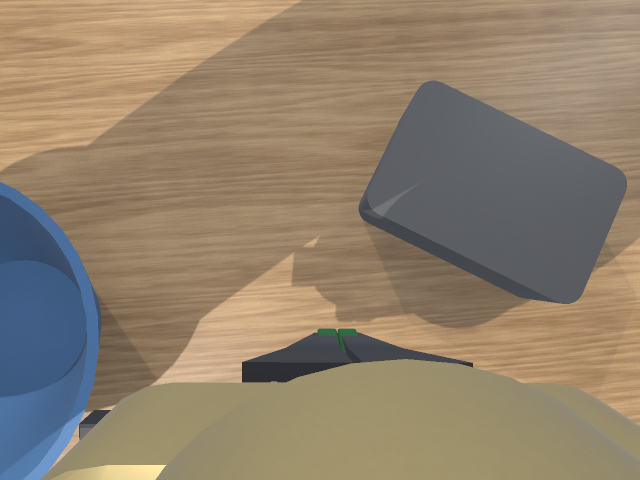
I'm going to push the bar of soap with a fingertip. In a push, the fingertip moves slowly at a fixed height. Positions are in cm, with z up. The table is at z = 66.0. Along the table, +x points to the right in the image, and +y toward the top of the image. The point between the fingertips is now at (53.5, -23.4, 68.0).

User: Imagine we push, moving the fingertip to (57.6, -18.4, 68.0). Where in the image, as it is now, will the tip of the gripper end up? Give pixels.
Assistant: (439, 210)

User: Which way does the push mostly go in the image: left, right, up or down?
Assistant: up

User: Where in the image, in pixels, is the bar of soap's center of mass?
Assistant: (482, 196)

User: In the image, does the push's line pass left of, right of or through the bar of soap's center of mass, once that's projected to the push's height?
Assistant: Left of it

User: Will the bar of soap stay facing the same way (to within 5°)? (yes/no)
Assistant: no

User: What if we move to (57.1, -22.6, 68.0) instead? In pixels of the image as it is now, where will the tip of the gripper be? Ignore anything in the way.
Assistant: (428, 319)
